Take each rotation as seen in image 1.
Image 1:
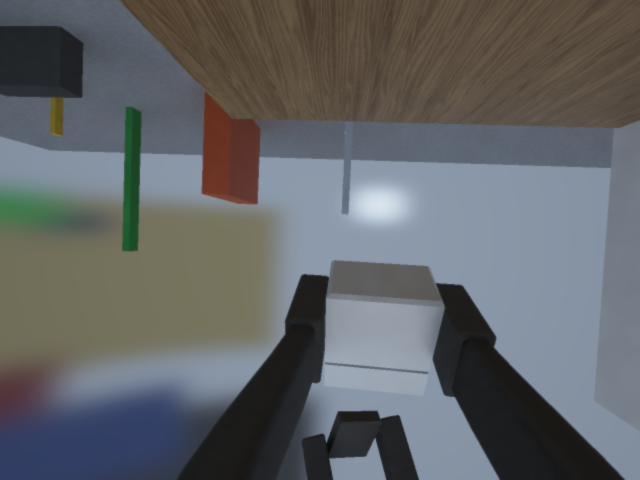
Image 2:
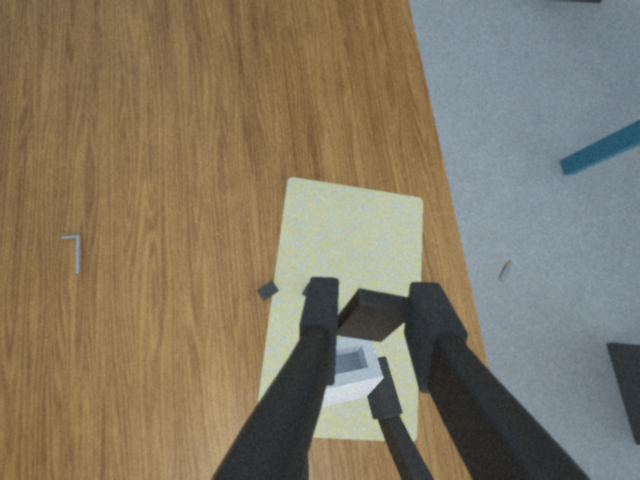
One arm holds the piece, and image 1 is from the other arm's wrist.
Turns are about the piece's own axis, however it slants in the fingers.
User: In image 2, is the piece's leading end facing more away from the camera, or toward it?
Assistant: Away
